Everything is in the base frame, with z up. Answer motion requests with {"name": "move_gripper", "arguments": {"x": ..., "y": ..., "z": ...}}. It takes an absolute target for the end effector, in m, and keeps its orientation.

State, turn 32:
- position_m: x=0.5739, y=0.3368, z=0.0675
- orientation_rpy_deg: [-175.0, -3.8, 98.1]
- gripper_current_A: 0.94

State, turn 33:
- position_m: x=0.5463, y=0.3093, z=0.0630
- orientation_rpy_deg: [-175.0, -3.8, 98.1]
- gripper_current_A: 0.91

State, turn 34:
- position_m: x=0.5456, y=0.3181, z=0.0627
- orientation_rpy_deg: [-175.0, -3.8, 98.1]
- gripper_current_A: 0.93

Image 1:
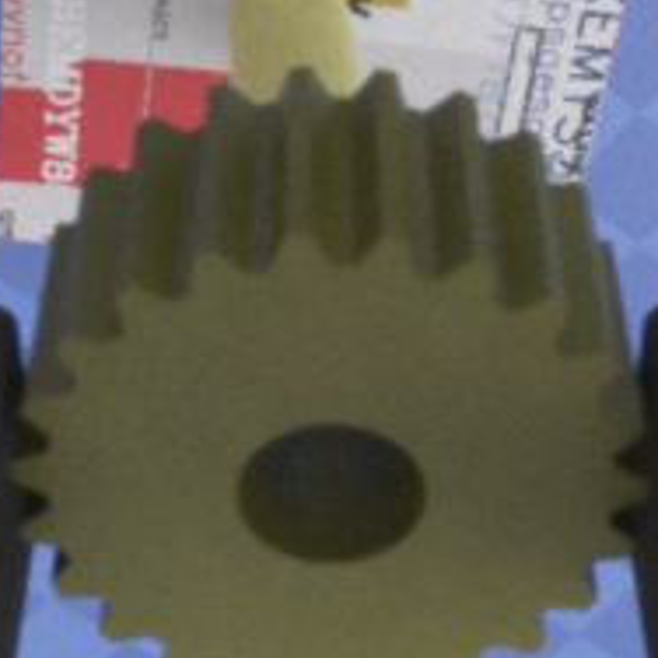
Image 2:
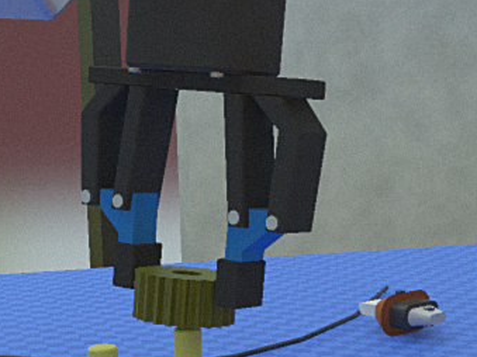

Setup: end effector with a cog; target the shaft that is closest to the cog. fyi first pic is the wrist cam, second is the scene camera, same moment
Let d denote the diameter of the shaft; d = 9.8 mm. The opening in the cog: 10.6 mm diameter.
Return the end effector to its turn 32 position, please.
{"name": "move_gripper", "arguments": {"x": 0.5739, "y": 0.3368, "z": 0.0675}}
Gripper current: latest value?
0.93 A
